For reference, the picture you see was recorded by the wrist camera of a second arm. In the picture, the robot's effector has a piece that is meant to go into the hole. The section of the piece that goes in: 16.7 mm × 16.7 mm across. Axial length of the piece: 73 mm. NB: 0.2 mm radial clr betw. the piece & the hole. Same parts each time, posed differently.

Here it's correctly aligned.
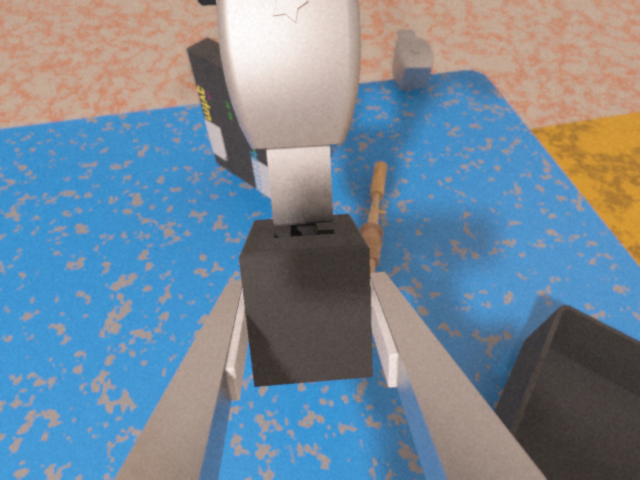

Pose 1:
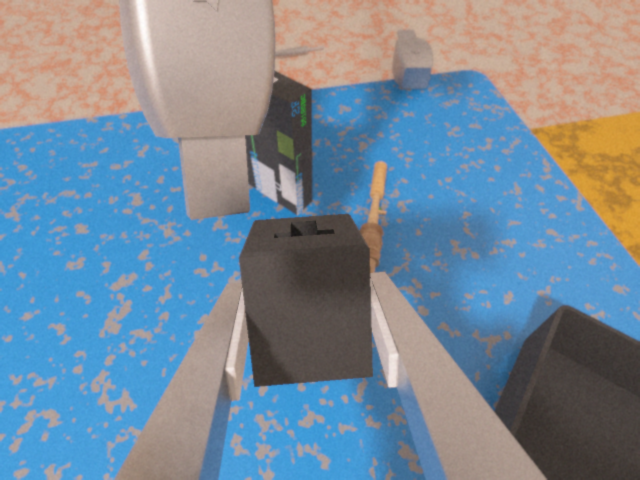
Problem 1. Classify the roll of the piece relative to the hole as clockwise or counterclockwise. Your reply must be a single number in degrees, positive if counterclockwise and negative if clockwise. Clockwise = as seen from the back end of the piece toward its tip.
25
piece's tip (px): (213, 211)

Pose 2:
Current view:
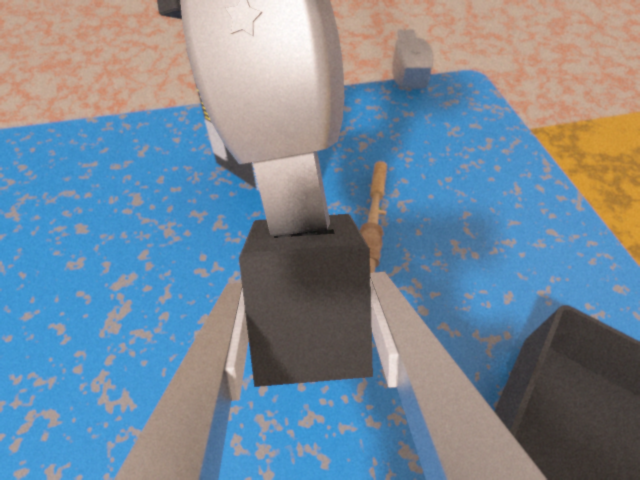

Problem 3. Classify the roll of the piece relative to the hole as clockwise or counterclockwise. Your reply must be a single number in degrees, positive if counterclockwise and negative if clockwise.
-15

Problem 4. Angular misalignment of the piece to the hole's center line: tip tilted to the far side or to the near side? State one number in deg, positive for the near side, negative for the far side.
0

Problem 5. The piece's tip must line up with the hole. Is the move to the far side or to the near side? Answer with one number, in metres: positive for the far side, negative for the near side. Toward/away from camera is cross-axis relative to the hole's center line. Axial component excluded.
0.0016
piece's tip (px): (305, 224)

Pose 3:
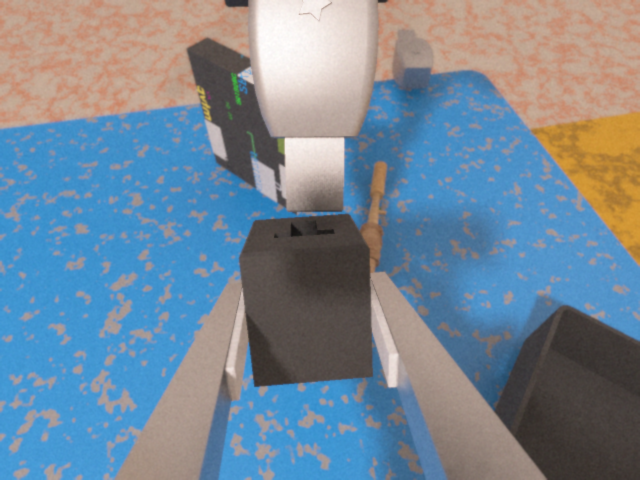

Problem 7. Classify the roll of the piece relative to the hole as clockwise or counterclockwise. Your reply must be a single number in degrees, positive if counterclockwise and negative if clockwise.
-2

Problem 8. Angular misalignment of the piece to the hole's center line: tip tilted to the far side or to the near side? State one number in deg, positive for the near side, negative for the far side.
4

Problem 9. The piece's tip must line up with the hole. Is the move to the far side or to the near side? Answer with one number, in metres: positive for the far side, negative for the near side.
-0.0065
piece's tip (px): (315, 208)

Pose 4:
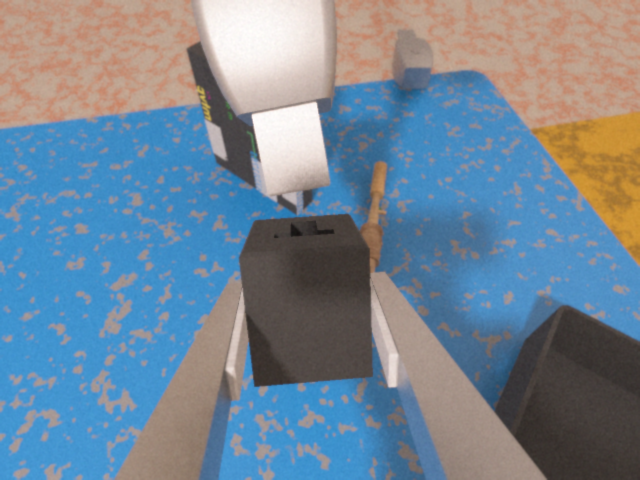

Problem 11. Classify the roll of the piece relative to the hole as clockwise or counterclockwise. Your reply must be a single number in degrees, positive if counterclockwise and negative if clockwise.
-4

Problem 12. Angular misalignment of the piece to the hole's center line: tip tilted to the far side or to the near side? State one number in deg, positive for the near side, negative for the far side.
9

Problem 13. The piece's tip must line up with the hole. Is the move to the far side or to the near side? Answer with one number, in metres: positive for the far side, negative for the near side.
0.0045
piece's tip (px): (301, 190)

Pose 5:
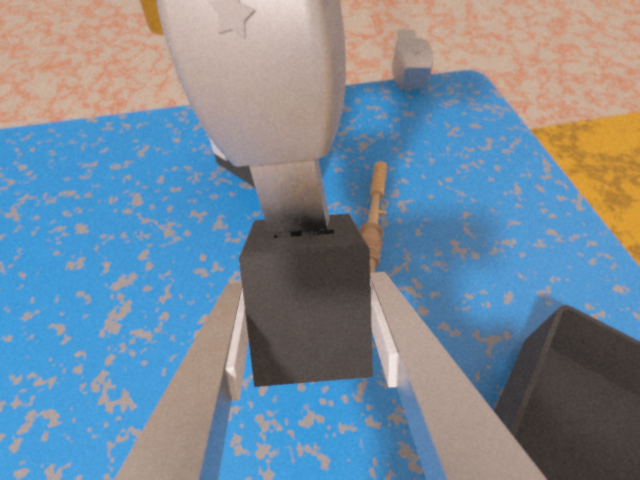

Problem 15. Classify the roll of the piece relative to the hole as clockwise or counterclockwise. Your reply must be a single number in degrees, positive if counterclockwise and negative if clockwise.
-15

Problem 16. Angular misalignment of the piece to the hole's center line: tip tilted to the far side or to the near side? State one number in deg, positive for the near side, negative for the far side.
-16

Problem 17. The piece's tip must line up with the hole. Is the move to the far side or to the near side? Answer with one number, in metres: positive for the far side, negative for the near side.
0.0037
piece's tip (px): (303, 216)
